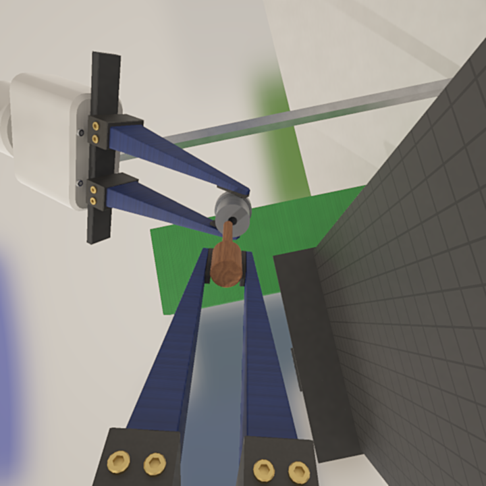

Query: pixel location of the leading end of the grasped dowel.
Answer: (228, 225)
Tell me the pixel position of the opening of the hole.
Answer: (232, 221)
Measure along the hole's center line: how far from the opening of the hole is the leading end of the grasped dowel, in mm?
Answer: 1.9 mm
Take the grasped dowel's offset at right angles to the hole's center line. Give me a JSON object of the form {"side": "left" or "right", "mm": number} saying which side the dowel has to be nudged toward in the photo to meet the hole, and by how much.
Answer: {"side": "right", "mm": 2.2}
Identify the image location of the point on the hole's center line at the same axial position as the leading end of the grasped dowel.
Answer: (232, 222)
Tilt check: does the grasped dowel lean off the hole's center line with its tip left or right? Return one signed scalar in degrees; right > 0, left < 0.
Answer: -1.1
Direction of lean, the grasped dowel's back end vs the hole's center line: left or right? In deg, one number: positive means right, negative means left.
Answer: 1.1
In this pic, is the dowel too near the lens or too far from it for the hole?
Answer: Too far
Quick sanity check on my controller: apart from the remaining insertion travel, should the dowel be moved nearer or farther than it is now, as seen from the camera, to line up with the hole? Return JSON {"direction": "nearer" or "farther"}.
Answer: {"direction": "nearer"}
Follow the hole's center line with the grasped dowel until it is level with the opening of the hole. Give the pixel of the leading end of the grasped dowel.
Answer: (228, 223)
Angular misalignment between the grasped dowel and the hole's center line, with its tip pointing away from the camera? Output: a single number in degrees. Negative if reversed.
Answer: -0.2
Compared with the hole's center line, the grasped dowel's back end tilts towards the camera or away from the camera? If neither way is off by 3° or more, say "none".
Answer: none
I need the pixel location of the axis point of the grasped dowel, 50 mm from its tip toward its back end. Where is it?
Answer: (226, 266)
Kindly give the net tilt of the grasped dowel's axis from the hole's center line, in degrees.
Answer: 1.1°
